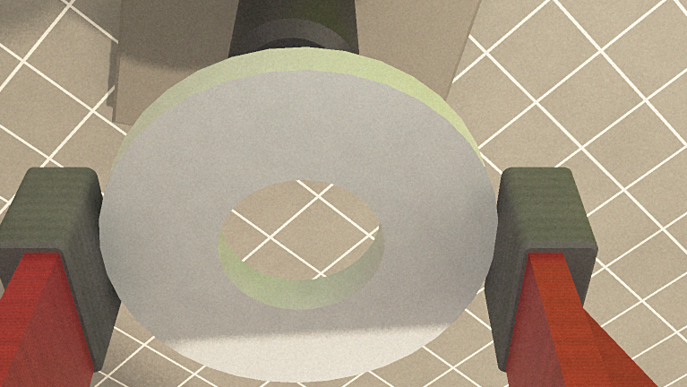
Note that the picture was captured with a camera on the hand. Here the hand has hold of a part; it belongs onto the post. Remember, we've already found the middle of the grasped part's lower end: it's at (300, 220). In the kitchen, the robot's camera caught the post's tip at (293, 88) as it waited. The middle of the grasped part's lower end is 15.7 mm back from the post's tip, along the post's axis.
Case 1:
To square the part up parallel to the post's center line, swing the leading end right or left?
Right

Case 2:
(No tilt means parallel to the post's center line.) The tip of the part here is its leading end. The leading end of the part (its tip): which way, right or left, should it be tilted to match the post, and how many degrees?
Right, 2.2°

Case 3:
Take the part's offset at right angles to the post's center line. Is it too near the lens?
No

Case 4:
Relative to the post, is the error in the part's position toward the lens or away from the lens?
Away from the lens
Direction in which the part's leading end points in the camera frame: [-0.06, -0.60, 0.80]
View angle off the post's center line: 28.5 deg
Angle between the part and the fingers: 4.7 deg
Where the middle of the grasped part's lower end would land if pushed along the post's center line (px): (302, 158)
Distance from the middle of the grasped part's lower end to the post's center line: 1.2 cm
